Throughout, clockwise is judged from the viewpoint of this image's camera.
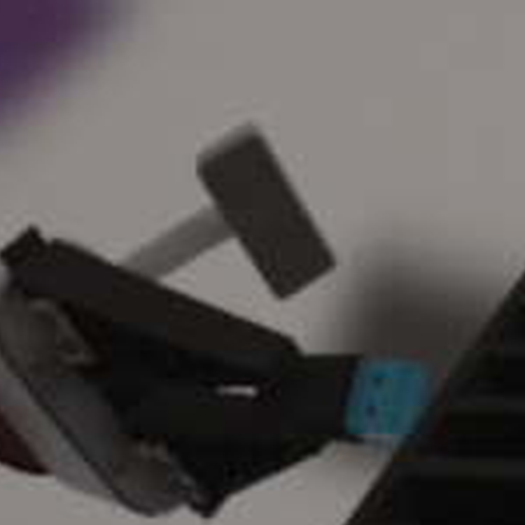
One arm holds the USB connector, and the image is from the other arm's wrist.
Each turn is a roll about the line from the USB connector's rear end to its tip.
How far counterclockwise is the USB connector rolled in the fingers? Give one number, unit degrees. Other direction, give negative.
27
